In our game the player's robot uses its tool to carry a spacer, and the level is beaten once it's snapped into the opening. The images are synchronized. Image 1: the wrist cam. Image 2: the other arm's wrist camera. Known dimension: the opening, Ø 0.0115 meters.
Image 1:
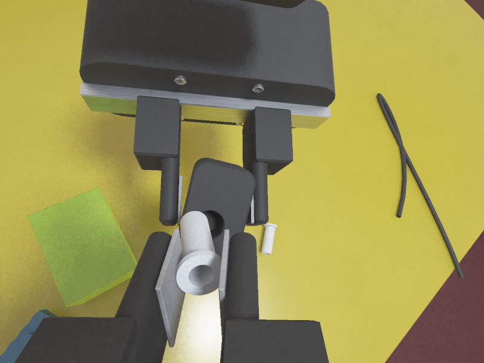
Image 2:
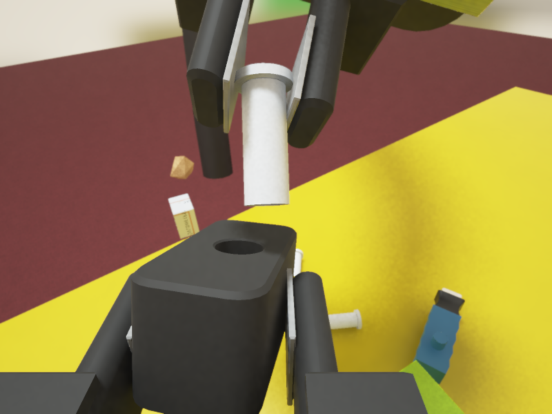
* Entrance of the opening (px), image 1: [209, 225]
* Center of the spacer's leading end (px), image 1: [194, 223]
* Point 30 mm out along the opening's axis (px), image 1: [212, 253]
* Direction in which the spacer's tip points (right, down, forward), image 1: [-0.22, -0.36, 0.91]
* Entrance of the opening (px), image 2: [239, 245]
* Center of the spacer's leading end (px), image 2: [267, 205]
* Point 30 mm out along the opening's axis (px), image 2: [245, 113]
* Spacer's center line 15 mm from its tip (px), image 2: [265, 136]
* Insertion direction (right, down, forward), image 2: [-0.07, 0.98, 0.19]
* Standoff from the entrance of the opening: 10.8 mm
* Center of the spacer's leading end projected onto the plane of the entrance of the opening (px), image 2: [264, 252]
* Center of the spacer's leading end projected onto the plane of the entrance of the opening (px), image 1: [194, 215]

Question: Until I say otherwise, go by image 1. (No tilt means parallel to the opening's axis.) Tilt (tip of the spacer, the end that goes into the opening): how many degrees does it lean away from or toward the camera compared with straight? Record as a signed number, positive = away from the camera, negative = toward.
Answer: -14°

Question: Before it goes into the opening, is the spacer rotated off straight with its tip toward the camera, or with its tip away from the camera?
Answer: It's rotated with its tip toward the camera.

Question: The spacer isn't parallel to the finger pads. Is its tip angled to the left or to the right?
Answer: Left

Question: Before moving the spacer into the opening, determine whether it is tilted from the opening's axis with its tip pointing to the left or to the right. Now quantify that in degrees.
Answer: 5 degrees left

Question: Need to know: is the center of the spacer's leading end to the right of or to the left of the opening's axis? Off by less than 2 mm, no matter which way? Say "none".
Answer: Left

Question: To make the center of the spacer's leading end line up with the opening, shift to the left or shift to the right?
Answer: Right

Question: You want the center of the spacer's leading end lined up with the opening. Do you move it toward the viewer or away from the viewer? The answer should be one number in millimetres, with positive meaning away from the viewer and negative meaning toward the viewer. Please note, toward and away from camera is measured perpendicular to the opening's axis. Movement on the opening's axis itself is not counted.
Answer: 4.1

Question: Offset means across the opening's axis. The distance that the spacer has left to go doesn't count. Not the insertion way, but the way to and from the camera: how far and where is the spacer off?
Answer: 4.1 mm too close to the camera
